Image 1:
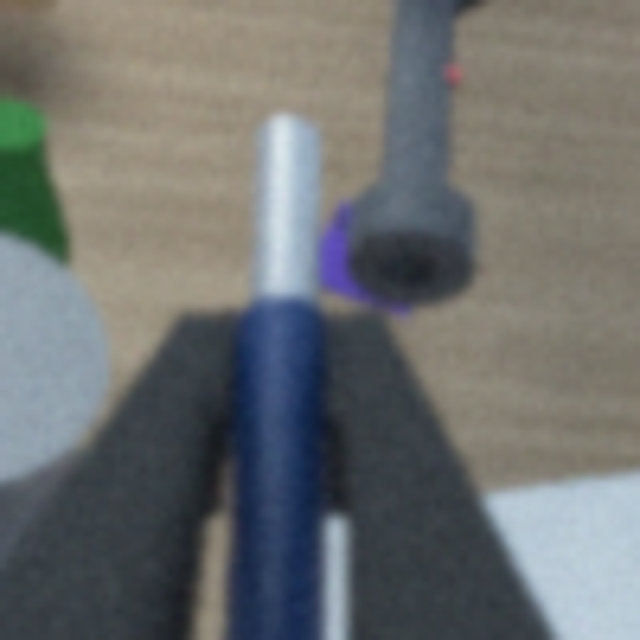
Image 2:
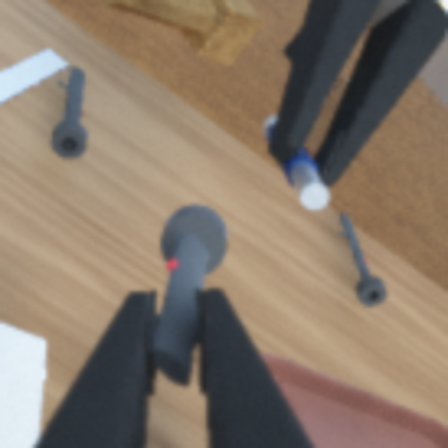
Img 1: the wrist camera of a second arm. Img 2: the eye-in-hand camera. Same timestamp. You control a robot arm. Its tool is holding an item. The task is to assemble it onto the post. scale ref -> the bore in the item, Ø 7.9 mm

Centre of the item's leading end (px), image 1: (409, 270)
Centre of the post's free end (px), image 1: (287, 138)
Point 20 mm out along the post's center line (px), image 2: (328, 219)
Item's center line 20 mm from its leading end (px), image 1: (416, 154)

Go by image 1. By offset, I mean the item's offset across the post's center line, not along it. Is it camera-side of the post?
No.

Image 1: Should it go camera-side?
Yes.

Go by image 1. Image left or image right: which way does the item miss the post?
Image right

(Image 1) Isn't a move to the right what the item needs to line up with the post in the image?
No
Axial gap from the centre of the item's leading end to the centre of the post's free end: 2 mm
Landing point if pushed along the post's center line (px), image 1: (410, 286)
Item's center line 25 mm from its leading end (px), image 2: (189, 265)
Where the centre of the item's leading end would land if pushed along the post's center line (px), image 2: (195, 232)
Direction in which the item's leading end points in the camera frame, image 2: [0.05, -0.25, 0.97]
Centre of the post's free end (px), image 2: (314, 196)

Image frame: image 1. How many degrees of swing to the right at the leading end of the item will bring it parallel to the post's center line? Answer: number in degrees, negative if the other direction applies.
4
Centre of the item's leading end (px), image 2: (195, 235)

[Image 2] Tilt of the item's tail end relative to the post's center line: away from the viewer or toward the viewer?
Toward
